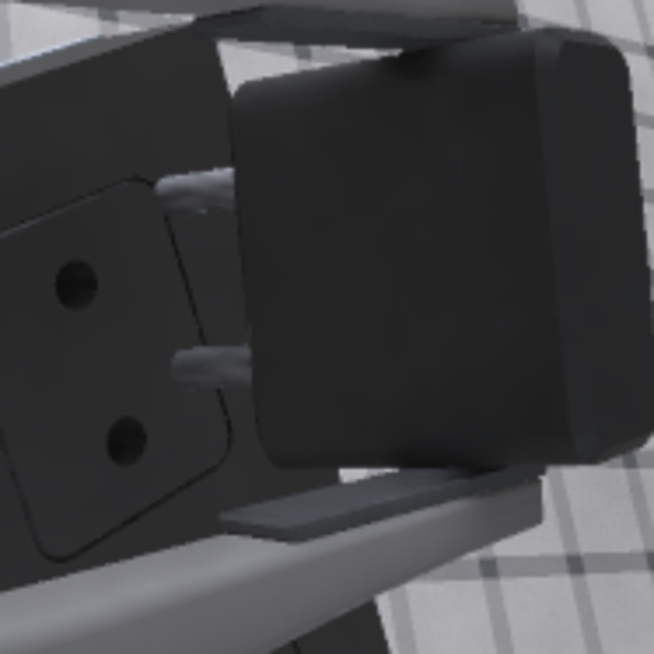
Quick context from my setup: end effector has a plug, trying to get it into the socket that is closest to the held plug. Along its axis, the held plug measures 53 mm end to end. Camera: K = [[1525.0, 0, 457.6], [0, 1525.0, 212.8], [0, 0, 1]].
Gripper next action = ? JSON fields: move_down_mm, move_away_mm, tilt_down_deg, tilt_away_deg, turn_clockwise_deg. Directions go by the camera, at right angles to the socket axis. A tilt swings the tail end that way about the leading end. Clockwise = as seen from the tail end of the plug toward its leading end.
{"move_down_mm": 9.1, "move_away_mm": -2.5, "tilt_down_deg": 4, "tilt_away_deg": -9, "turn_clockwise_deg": -17}
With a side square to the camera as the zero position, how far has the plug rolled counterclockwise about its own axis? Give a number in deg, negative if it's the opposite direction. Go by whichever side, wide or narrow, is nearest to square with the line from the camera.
0
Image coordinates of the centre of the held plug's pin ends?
[172, 283]
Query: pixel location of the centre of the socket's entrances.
[101, 364]
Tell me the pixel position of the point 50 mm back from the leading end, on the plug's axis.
[580, 244]
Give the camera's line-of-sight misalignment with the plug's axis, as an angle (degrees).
48°
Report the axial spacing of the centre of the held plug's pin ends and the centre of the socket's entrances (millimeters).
8.9 mm
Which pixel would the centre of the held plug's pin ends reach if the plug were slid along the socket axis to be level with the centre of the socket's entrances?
[122, 284]
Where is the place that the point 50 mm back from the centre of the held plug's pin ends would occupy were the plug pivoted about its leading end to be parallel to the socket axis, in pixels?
[533, 279]
